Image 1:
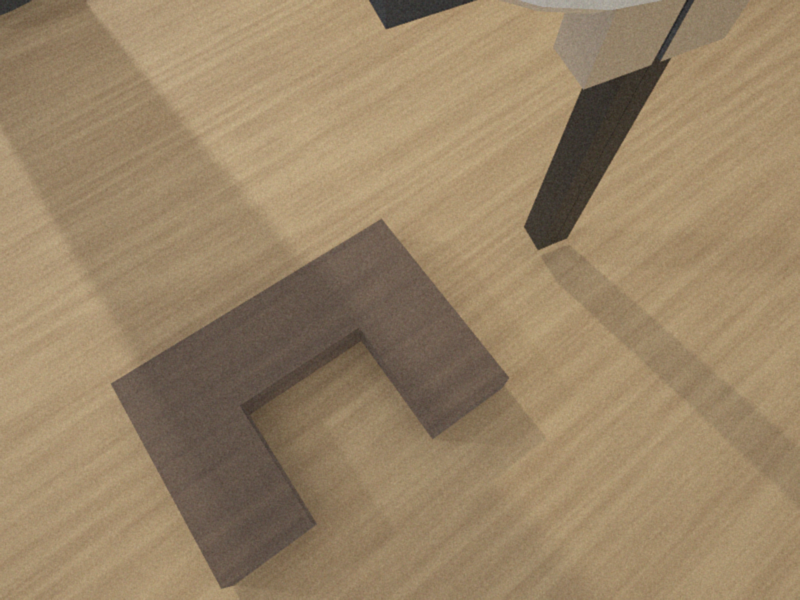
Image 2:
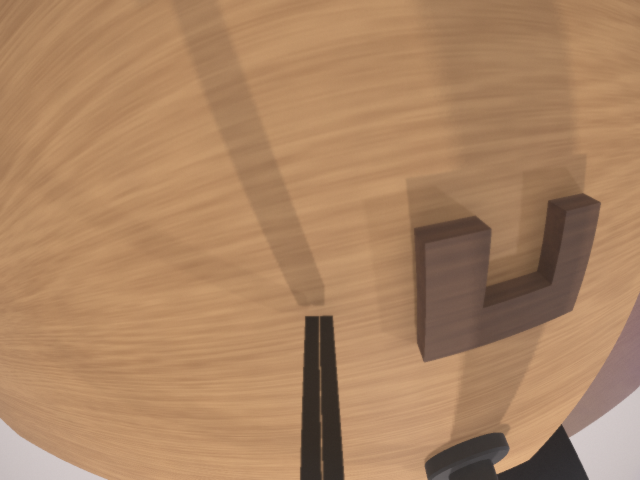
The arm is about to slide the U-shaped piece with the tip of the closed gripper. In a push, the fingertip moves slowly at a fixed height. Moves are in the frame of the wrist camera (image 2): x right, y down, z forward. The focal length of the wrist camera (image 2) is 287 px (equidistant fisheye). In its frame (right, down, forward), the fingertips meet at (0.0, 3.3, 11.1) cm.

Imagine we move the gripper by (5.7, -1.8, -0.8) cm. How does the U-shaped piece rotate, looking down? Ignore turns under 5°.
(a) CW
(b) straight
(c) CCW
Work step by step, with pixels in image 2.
The push goes from (319, 322) to (463, 277).
In image 2, it goes mostly right.
The center of mass is at (513, 286).
The push's line passes above the center of mass.
Pushing right, above the center of mass, turns it clockwise.
Answer: a

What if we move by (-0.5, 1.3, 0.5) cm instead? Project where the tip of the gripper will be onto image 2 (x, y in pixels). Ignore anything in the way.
(308, 346)
